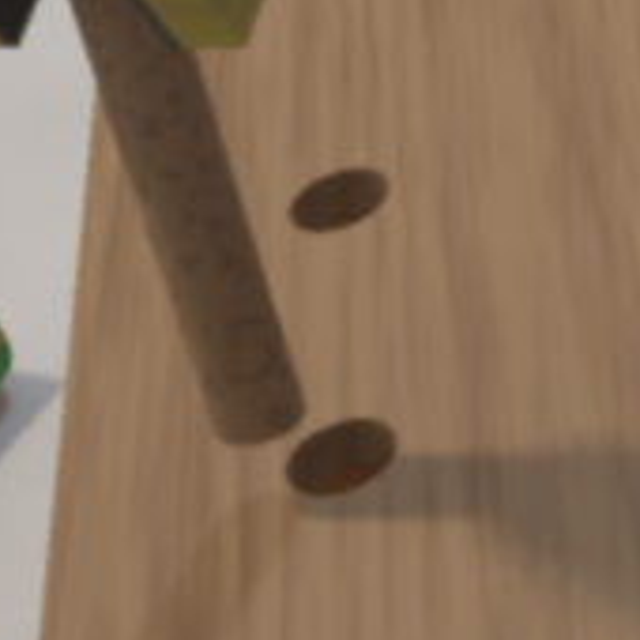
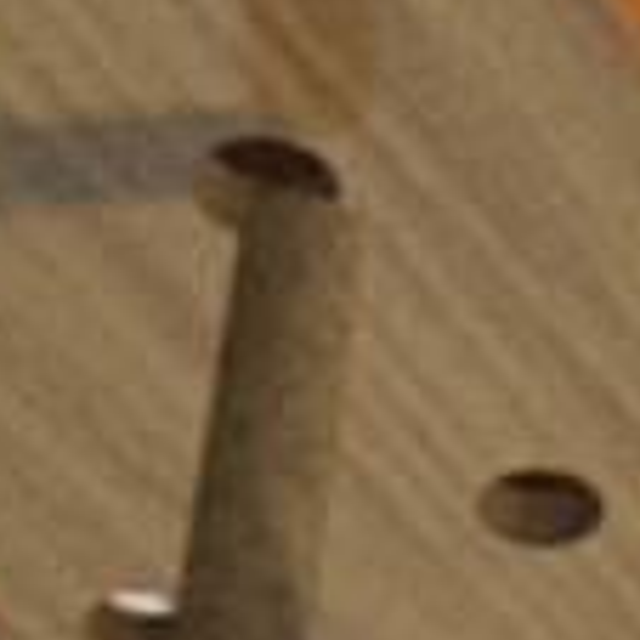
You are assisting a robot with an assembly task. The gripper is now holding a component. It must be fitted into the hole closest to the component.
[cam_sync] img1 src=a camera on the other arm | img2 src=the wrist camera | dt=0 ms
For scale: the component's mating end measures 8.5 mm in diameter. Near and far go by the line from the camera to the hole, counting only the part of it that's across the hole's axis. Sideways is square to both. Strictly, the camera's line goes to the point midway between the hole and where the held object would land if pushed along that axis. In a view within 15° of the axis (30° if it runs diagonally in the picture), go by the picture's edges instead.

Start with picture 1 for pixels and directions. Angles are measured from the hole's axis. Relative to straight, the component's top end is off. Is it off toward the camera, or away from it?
away

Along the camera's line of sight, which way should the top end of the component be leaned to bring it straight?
Toward the camera

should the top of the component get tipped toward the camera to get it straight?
yes

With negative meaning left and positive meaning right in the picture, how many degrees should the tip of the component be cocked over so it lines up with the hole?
5°

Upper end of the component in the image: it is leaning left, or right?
right

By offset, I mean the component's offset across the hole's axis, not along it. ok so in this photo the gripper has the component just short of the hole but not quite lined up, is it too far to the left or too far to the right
too far to the left

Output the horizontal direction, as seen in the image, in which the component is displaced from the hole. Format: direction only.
left
